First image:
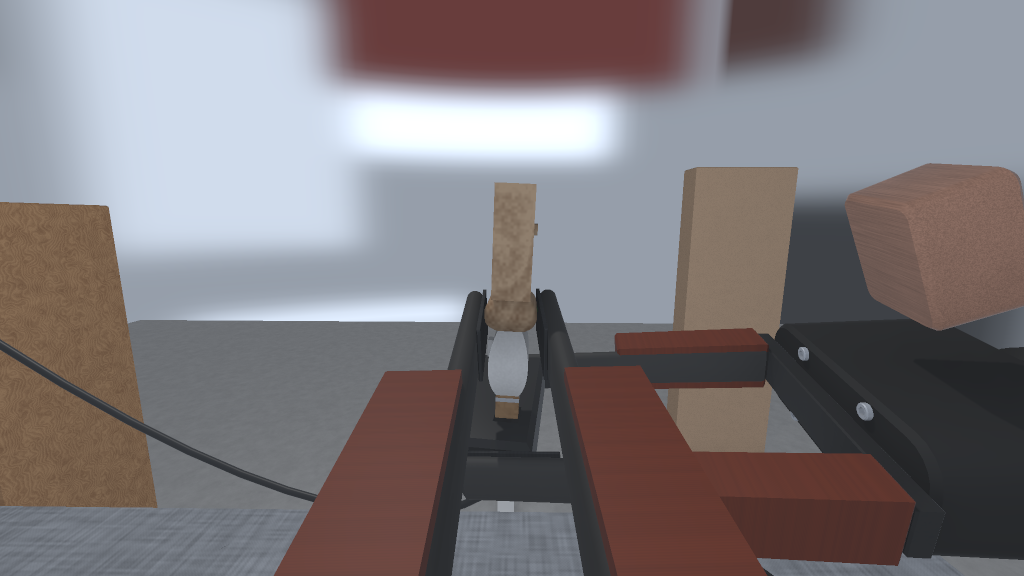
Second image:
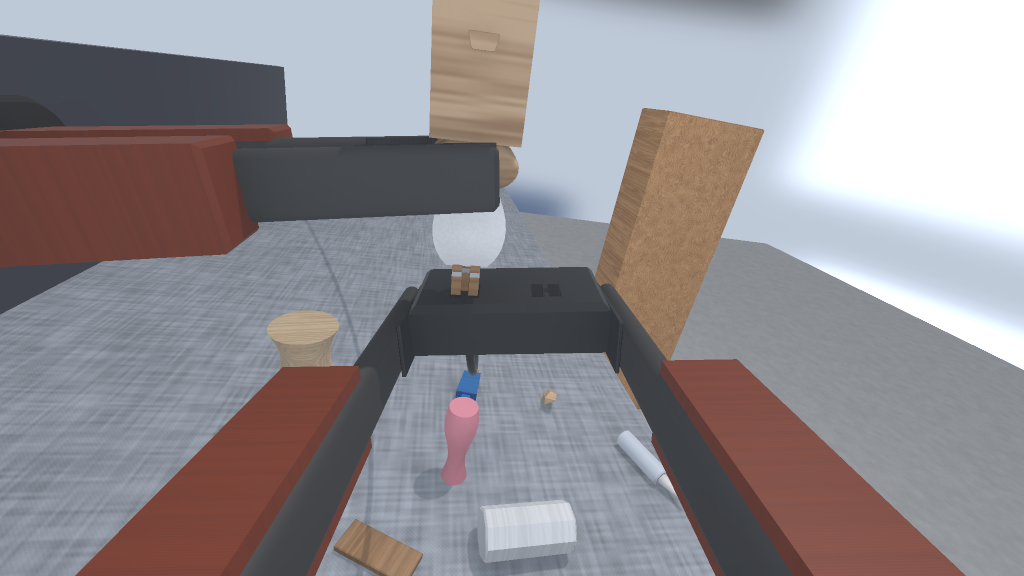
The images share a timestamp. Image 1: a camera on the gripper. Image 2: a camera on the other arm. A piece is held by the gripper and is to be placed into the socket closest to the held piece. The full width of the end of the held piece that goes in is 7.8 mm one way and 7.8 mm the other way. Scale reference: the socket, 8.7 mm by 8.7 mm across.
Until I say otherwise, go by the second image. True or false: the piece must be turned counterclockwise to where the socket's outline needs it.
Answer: False
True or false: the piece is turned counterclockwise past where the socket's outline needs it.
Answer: True
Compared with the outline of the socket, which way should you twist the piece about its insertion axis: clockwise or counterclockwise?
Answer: Twist it clockwise.
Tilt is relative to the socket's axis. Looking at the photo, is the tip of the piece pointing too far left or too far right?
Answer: It's pointing too far left.
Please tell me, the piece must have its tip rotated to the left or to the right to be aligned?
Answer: To the right.
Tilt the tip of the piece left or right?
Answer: Right
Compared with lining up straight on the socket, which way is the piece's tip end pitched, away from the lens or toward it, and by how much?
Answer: Away from the lens, 4°
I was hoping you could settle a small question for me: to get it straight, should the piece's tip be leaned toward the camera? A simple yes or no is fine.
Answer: Yes
